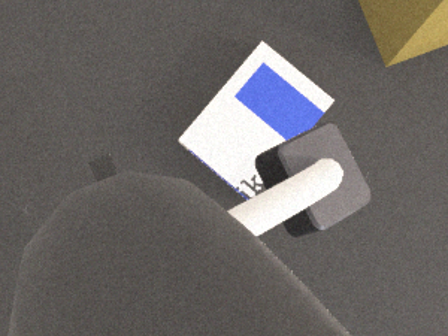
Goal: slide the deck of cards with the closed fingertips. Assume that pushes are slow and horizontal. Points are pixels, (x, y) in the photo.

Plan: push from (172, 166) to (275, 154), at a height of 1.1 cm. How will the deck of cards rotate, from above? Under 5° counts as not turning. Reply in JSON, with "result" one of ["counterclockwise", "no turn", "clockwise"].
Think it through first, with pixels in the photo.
In the photo, it goes mostly right.
The center of mass is at (255, 121).
The push's line passes below the center of mass.
Pushing right, below the center of mass, turns it counterclockwise.
Answer: {"result": "counterclockwise"}
